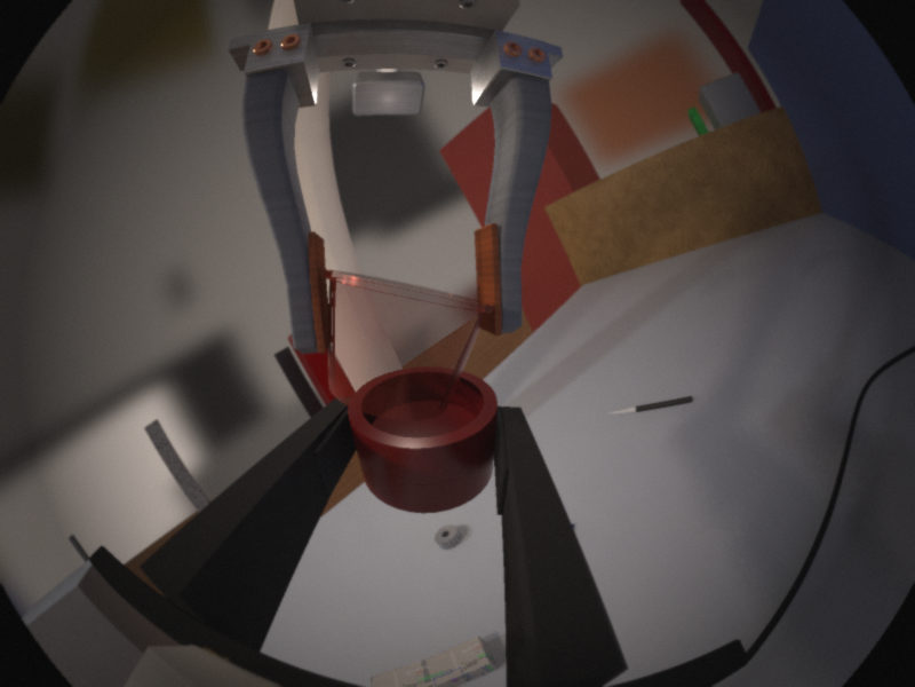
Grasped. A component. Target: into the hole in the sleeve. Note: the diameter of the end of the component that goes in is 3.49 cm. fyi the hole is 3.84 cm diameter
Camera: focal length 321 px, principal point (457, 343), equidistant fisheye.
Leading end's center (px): (388, 392)
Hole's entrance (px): (422, 399)
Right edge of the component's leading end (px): (446, 402)
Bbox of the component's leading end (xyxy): [329, 372, 446, 420]
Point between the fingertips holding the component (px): (409, 339)
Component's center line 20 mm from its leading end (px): (401, 325)
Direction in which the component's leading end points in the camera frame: [-0.23, 0.96, 0.17]
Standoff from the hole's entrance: 6 mm
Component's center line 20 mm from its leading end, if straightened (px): (381, 327)
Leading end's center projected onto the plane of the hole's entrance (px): (390, 409)
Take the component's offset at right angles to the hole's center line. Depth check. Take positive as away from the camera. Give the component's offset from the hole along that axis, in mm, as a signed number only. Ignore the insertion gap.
-4
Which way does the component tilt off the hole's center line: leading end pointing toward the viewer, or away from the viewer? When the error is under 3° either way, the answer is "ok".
Toward
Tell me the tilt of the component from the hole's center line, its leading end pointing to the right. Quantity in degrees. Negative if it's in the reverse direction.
-16
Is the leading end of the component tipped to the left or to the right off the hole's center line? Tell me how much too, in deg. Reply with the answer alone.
Left, 16°
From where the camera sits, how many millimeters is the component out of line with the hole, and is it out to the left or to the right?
10 mm, to the left
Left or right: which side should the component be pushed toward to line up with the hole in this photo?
right
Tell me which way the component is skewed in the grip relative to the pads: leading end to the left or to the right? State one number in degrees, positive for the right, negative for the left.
-16
